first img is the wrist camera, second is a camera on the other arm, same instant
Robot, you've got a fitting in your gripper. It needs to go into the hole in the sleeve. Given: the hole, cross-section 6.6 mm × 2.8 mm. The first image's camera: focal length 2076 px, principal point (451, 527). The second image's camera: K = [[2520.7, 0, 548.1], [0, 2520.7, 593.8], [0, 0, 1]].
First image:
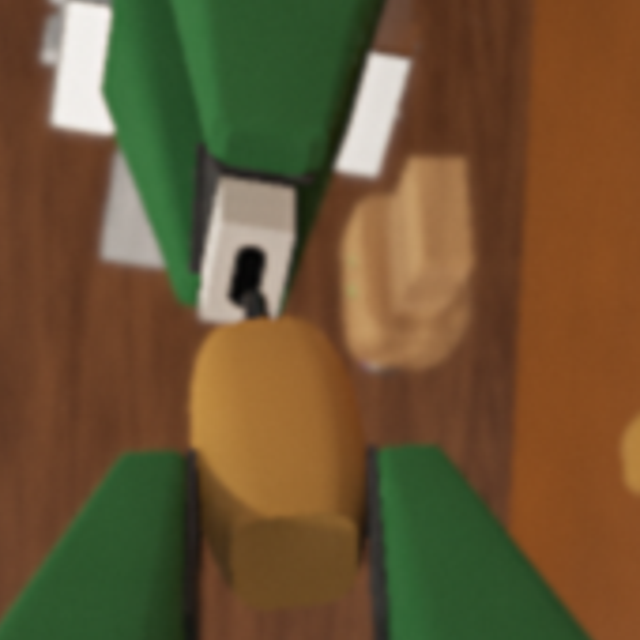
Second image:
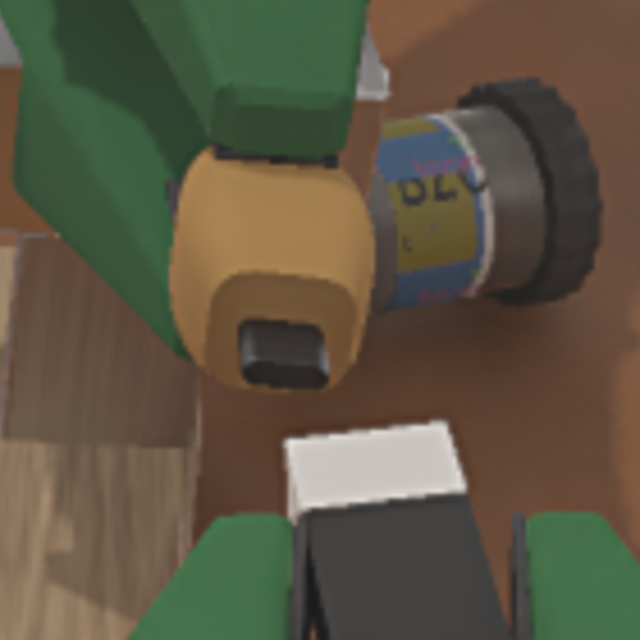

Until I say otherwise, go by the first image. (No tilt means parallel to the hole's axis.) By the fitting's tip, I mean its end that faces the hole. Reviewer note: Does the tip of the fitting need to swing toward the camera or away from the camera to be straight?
The tip needs to swing 5° away from the camera.
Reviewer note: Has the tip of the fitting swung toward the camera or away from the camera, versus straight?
The tip has swung 5° toward the camera.
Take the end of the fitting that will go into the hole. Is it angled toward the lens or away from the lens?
Toward the lens
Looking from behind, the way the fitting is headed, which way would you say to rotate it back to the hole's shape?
Clockwise.
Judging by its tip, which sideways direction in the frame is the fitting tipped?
Left
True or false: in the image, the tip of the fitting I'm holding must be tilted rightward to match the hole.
True
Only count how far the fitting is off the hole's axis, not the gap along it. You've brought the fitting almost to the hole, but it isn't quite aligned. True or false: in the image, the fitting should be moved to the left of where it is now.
True
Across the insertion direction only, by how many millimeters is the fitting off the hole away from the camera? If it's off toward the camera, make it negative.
-3 mm
